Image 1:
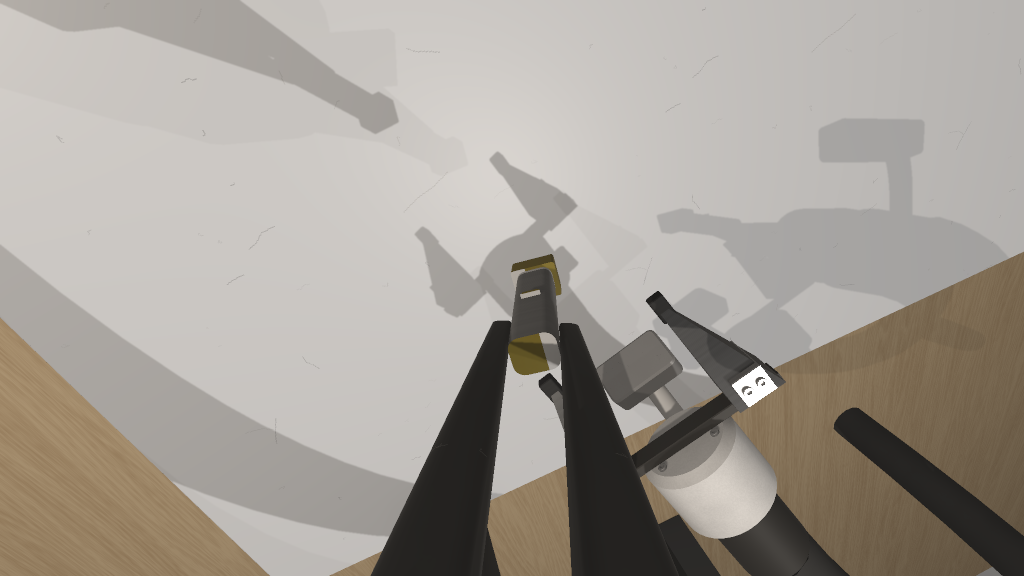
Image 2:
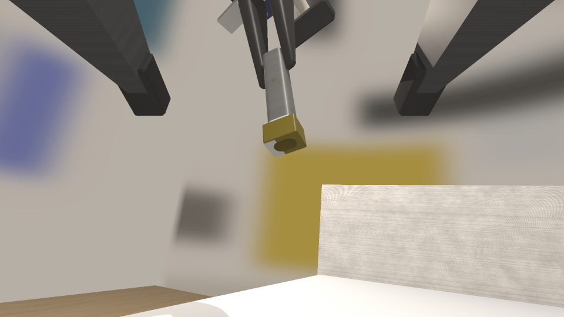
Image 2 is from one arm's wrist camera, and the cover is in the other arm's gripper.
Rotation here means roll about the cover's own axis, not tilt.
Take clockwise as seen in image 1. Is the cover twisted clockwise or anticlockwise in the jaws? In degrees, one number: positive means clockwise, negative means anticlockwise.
-17

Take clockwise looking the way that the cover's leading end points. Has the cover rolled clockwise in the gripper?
no

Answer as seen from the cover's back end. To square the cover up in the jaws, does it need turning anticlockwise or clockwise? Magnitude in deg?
clockwise, 17°
